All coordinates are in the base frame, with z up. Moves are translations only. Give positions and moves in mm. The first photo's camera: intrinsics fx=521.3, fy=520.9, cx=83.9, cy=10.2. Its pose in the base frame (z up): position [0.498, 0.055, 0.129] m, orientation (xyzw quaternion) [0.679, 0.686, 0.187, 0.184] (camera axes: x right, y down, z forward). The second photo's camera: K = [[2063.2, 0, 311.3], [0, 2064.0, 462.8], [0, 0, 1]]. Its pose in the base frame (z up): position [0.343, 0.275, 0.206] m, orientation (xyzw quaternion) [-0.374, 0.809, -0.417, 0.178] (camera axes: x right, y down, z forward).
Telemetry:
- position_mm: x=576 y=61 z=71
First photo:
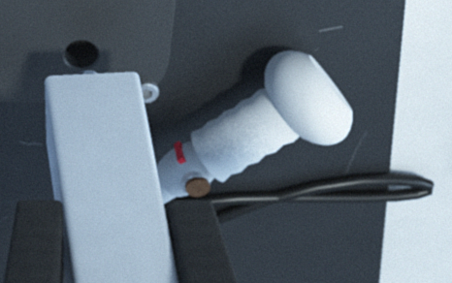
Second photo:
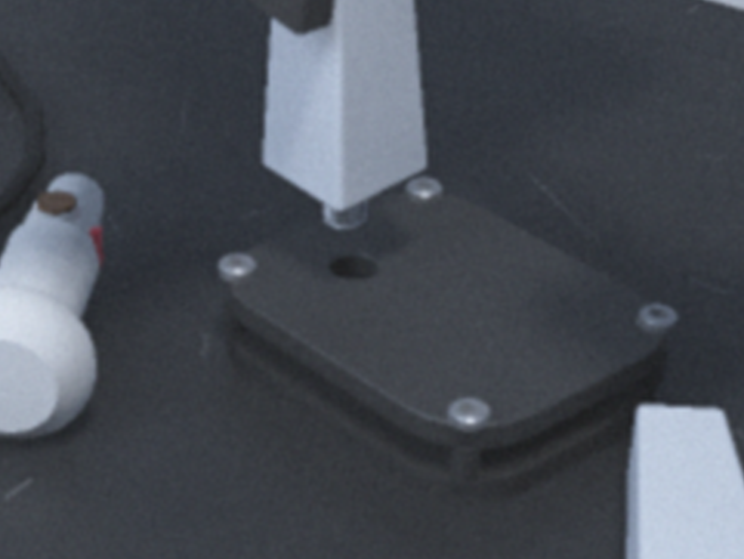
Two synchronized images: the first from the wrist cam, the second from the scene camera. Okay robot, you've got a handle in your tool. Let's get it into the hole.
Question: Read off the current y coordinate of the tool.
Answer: 61 mm
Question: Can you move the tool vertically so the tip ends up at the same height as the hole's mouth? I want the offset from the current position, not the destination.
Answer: x=0 y=0 z=-10
